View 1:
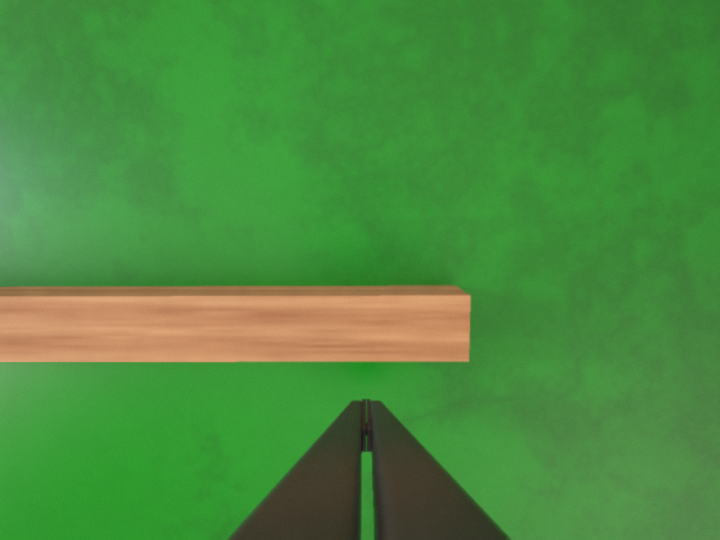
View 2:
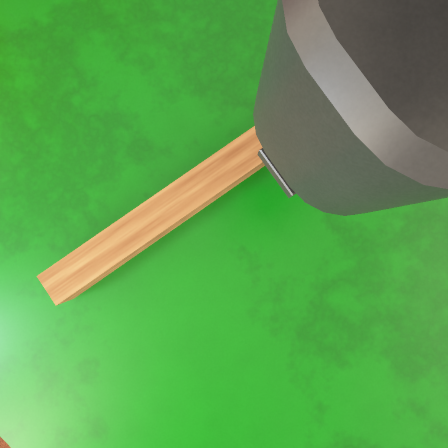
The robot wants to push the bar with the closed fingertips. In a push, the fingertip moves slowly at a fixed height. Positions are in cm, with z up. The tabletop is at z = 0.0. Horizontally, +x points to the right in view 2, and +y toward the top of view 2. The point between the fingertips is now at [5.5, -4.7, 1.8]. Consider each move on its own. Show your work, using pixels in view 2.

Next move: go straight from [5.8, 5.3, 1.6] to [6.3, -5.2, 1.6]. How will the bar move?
Center of mass: [187, 197]
Path: [302, 36] to [312, 178]
Looking along the push, its line passes 9.0 cm left of the center of mass.
Pushing on the left turns it clockwise.
Answer: It slides, and turns clockwise by about 25° (seen from above).

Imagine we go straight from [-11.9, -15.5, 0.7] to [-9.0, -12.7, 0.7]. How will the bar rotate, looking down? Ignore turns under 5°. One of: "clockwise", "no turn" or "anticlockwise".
Center of mass: [187, 197]
Path: [59, 321] to [100, 282]
Looking along the push, its line passes 0.1 cm left of the center of mass.
That leaves almost no lever to turn it.
Answer: no turn
